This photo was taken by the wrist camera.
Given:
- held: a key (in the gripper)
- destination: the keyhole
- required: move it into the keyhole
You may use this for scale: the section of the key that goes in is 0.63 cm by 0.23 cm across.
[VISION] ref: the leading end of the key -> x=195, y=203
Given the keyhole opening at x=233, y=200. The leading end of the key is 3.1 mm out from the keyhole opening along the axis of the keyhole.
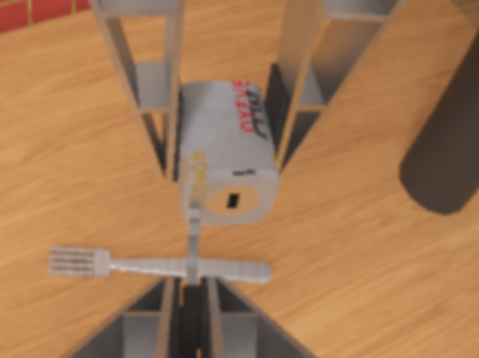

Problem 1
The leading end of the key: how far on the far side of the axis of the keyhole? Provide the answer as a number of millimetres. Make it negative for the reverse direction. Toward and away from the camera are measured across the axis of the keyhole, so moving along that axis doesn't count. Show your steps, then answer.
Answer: Tip at x=195, y=203, keyhole at x=233, y=200
Gap along the axis ≈ 3.1 mm
Pushed straight in, it lands at x=193, y=191
Its miss has a component of 14.6 px nearer to the camera
Scale that way ≈ 2.44 px/mm
Offset = 14.6 / 2.44 = 6.0 mm
So: -6.0

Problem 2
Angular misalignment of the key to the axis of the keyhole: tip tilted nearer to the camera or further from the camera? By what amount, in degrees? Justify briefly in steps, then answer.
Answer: Tip at x=195, y=203
30 mm back along its center line: x=190, y=333
If it were straight, that would be at x=210, y=331
The difference has a component of 0.7 px further from the camera
At about 1.88 px/mm, that's 0.7 / 1.88 = 0.4 mm
Its rear end leans asin(0.4 / 30) = 1° that way, so its tip points nearer to the camera
So: Nearer, 1 degree

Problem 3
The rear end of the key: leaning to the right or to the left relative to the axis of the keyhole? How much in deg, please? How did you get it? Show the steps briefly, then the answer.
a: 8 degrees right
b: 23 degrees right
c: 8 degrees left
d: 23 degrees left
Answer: Tip at x=195, y=203
30 mm back along its center line: x=190, y=333
If it were straight, that would be at x=210, y=331
The difference has a component of 20.8 px to the left
At about 5.06 px/mm, that's 20.8 / 5.06 = 4.1 mm
Its rear end leans asin(4.1 / 30) = 8° that way, so its tip points to the right
So: c
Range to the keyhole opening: 15.1 cm
